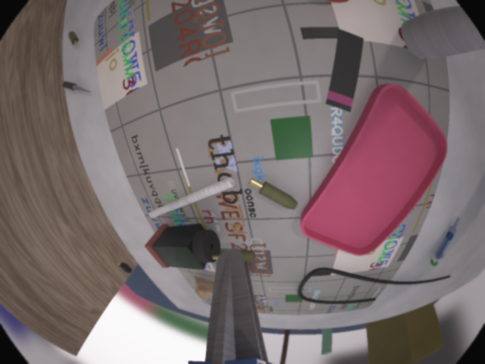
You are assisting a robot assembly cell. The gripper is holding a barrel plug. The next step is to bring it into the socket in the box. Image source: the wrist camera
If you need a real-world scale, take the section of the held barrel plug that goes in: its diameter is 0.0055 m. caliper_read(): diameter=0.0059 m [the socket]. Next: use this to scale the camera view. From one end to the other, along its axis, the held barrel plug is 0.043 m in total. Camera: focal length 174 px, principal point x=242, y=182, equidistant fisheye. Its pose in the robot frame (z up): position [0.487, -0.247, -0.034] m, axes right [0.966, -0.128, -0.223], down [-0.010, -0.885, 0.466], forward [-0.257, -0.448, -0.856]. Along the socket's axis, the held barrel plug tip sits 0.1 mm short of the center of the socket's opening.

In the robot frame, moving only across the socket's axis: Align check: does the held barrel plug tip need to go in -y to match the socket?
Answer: No
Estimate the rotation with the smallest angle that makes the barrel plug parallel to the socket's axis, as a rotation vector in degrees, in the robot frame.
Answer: [0, 0, 0]
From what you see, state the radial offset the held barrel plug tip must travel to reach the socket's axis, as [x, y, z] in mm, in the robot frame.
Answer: [-1.8, 7.6, -6.9]
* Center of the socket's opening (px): x=211, y=246
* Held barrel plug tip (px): x=213, y=256
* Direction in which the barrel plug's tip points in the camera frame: [-0.91, 0.21, 0.35]
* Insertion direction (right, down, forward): [-0.91, 0.21, 0.35]
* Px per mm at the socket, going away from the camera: 0.6
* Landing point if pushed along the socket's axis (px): x=212, y=256
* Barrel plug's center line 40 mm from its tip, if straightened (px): x=250, y=255
